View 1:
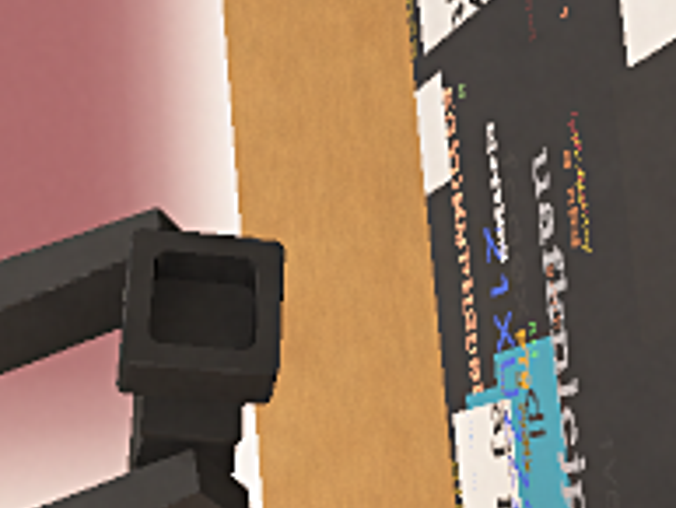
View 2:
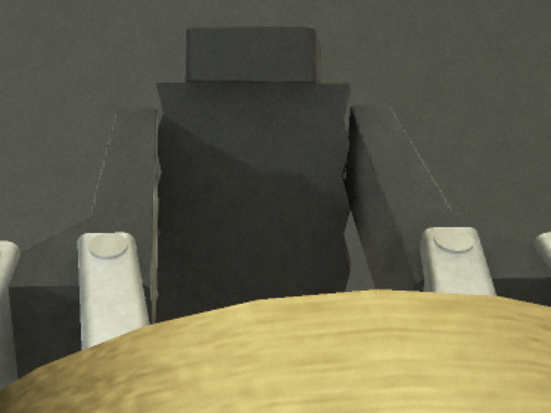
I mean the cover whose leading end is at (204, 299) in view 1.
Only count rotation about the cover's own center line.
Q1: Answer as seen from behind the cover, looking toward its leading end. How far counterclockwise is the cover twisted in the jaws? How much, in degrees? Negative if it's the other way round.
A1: 11.2
